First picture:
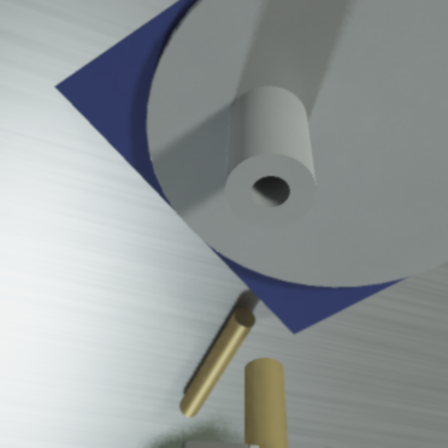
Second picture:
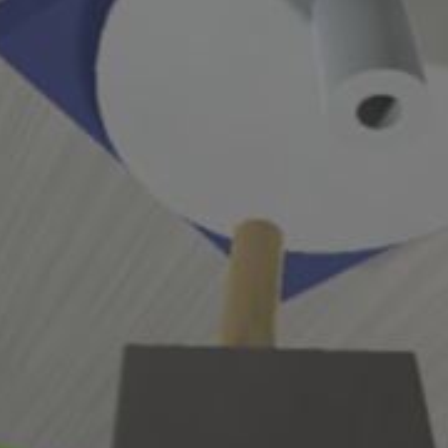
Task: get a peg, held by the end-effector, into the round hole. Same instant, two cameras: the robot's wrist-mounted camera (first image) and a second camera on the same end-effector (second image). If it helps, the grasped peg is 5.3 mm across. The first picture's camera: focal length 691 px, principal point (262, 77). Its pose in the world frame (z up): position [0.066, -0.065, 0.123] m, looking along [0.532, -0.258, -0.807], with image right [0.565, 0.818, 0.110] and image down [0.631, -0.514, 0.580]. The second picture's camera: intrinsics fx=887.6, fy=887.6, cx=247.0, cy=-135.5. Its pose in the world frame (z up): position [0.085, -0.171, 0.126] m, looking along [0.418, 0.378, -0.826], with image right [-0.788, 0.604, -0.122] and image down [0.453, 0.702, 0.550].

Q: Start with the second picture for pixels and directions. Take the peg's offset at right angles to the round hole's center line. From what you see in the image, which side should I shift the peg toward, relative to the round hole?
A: The right

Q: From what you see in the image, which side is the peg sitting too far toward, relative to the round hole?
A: The left

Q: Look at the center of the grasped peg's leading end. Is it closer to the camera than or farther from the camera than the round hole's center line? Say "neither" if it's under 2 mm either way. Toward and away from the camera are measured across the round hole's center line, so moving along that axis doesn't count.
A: closer

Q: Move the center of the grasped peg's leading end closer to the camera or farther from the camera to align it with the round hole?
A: farther

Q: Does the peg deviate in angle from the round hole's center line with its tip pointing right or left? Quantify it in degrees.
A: right, 7°

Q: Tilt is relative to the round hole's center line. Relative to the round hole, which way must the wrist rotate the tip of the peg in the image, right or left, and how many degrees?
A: Left, 7 degrees

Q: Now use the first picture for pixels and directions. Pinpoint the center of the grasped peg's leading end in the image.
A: (264, 369)

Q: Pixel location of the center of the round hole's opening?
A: (270, 191)

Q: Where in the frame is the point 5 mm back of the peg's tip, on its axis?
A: (265, 405)

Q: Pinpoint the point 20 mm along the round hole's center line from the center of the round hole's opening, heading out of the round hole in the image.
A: (274, 292)

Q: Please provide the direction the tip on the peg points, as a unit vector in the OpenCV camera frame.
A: [-0.03, -0.57, 0.82]

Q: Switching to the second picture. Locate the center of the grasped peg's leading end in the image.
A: (259, 236)

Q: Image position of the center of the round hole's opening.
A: (379, 111)

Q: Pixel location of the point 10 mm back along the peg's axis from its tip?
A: (248, 326)

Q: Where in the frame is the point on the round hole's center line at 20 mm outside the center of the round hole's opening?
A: (407, 250)

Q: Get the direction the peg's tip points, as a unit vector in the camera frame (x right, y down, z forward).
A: [0.11, -0.48, 0.87]

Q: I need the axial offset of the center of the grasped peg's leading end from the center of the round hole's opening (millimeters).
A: 18.7 mm

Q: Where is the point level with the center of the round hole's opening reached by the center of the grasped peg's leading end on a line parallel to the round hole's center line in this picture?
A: (255, 108)

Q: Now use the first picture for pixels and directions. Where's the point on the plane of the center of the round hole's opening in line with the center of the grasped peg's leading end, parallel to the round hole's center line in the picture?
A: (262, 269)
